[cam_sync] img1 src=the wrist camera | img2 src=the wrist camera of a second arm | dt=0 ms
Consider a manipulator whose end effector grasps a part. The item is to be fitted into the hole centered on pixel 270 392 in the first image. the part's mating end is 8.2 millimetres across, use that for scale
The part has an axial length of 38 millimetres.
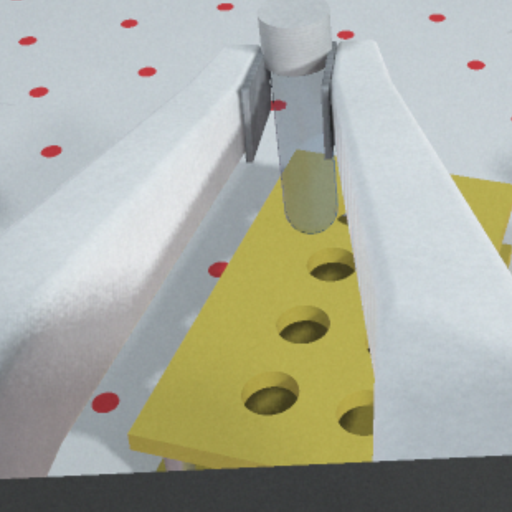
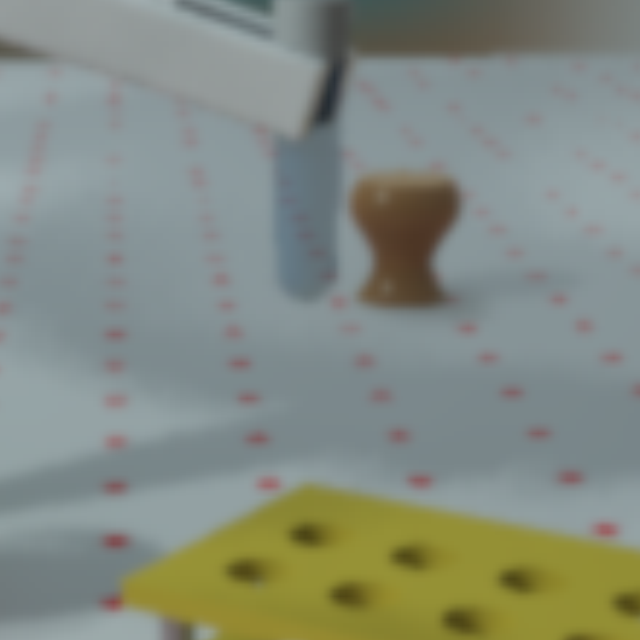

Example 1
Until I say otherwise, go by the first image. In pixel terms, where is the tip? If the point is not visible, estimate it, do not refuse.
(313, 227)

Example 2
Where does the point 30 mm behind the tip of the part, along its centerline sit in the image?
(298, 61)

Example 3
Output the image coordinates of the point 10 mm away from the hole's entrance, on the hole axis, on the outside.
(266, 350)

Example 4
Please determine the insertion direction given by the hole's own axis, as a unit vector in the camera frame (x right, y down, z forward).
[-0.01, 0.85, 0.53]

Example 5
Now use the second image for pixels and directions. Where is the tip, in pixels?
(305, 300)

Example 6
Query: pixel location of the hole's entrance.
(320, 535)

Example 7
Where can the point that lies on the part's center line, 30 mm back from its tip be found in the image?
(310, 65)

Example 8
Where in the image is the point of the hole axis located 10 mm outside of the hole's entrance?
(321, 469)

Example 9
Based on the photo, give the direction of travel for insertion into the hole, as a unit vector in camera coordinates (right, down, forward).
[0.00, 0.91, 0.42]

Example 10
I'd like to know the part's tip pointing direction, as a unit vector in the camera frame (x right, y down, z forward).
[-0.01, 0.92, 0.40]

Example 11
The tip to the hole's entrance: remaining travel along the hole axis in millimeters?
36.5 mm

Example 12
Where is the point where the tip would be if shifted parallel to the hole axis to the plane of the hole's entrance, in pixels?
(302, 555)

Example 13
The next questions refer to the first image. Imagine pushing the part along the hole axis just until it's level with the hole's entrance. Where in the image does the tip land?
(321, 393)

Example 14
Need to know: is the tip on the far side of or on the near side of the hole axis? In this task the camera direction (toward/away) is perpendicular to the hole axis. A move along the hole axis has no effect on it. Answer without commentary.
near side

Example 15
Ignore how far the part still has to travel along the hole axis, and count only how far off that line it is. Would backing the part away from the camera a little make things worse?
No

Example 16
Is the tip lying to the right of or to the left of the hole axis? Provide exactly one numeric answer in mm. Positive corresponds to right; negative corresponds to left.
8.6

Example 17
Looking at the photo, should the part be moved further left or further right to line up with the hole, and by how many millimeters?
Further left, 8.6 mm

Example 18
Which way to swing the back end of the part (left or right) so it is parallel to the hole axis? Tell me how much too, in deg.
right, 2°

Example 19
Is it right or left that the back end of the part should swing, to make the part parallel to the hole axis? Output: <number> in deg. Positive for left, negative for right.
-2

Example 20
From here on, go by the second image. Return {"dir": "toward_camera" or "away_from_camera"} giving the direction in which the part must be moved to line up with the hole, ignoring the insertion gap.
{"dir": "away_from_camera"}
